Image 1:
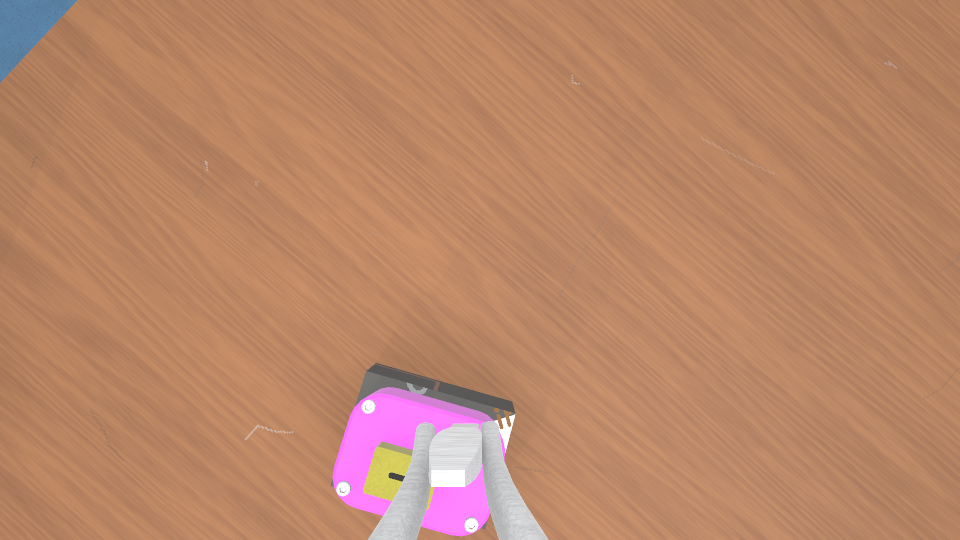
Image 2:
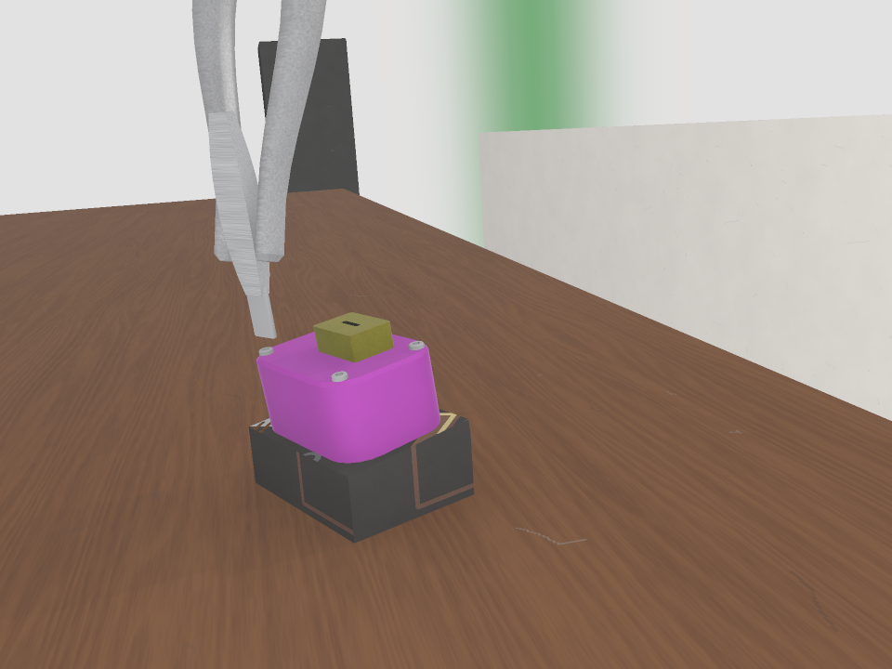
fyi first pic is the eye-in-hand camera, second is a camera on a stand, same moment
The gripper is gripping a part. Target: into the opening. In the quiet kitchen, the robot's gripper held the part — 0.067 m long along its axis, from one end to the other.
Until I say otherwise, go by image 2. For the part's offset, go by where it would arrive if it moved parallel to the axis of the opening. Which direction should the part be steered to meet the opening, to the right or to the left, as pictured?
It should be steered to the right.

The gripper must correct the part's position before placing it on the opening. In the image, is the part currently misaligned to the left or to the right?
To the left

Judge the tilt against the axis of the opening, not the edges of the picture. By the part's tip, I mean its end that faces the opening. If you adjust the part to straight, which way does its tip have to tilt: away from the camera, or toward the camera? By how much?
Toward the camera, 3 degrees

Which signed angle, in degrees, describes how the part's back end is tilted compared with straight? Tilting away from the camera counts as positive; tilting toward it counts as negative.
-3°

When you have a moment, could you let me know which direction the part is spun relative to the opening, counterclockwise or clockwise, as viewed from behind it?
Counterclockwise
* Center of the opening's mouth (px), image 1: [401, 478]
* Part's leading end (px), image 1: [465, 425]
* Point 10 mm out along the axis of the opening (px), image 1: [398, 487]
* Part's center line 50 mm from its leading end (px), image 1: [454, 459]
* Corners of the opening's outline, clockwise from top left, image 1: [389, 471], [416, 479], [414, 485], [387, 477]
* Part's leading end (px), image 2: [265, 336]
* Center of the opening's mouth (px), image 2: [350, 323]
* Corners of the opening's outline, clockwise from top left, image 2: [340, 322], [345, 320], [361, 324], [356, 326]
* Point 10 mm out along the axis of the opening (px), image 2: [344, 292]
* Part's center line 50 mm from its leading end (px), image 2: [233, 173]
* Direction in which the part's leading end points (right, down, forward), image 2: [0.11, 0.93, 0.35]
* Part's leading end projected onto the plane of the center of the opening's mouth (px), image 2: [266, 337]
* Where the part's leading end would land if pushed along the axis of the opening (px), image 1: [465, 425]
